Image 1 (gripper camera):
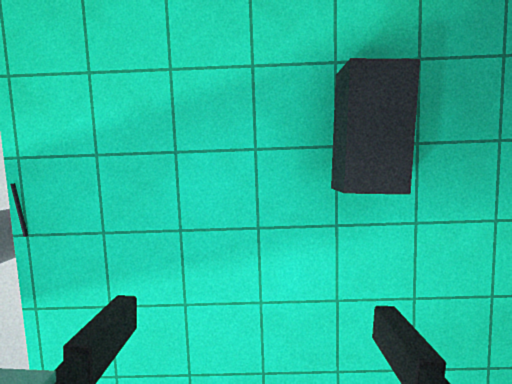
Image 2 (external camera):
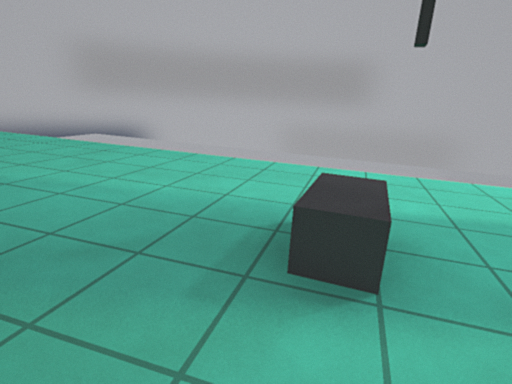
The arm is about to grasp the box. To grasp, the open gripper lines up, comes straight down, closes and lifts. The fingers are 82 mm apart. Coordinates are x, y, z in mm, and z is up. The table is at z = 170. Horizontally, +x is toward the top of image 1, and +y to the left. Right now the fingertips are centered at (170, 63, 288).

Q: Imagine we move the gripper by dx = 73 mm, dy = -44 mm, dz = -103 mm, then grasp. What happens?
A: A finger hits the box on the way in.

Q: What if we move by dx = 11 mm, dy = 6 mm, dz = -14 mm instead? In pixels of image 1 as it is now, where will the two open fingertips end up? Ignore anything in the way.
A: (136, 266) and (345, 275)

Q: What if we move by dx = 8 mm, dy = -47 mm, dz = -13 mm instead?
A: (271, 275) and (483, 284)

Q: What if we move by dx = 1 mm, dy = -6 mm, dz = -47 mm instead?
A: (186, 264) and (348, 270)

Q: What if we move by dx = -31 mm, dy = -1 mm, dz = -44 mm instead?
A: (177, 326) and (338, 332)

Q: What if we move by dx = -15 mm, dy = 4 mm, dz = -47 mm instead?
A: (169, 293) and (329, 299)

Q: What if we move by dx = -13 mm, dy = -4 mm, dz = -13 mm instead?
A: (163, 328) and (370, 336)

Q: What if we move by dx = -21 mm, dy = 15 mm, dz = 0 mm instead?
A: (99, 367) and (328, 377)
